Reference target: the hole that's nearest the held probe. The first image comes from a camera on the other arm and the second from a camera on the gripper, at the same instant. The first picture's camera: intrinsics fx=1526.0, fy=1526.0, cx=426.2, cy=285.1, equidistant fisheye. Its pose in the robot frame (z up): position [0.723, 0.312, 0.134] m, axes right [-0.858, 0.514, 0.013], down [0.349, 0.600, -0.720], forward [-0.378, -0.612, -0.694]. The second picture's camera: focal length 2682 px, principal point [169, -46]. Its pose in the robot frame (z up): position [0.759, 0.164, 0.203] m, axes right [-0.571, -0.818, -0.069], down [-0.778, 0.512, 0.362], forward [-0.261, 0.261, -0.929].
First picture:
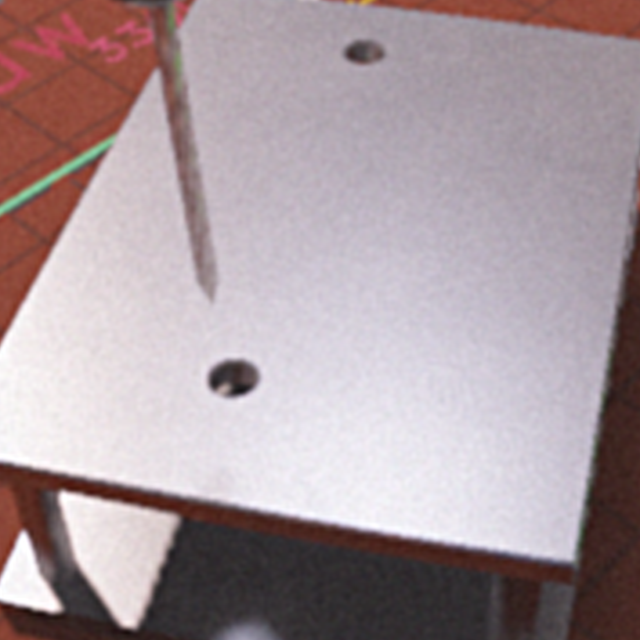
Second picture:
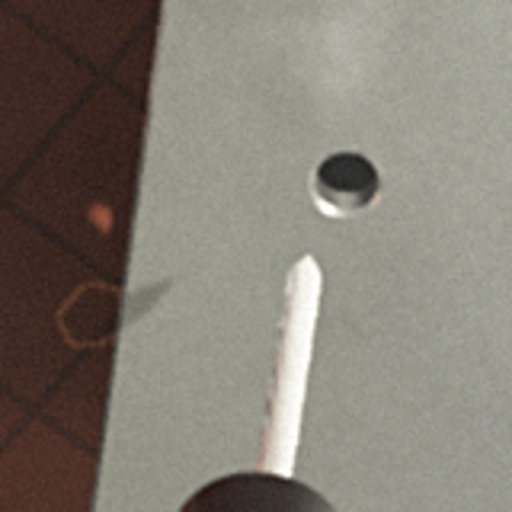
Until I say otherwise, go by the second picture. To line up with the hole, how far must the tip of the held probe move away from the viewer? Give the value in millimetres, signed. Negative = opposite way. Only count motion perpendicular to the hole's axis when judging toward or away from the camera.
0.6

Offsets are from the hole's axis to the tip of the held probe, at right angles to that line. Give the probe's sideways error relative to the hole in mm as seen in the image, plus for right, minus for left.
-2.6 mm

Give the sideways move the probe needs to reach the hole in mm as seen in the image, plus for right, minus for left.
+2.6 mm

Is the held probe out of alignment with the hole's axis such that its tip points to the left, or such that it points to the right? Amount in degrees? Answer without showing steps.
Right, 3°

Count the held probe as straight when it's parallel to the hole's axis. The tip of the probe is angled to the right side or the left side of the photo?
It is angled to the right side.

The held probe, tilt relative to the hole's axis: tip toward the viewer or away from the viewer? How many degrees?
Away, 2°
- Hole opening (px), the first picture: [233, 378]
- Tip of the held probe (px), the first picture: [212, 303]
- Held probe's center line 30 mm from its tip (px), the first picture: [167, 48]
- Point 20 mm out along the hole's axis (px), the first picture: [217, 229]
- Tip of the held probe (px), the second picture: [307, 257]
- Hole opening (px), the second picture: [346, 183]
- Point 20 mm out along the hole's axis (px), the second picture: [344, 313]
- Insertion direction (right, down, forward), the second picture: [0.07, -0.36, 0.93]
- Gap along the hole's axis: 13.1 mm
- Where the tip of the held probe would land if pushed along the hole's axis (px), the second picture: [311, 175]
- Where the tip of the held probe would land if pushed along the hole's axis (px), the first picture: [223, 397]

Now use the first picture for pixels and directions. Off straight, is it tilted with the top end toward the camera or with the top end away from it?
Top toward

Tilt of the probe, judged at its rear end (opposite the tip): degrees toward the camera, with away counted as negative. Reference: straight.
2°
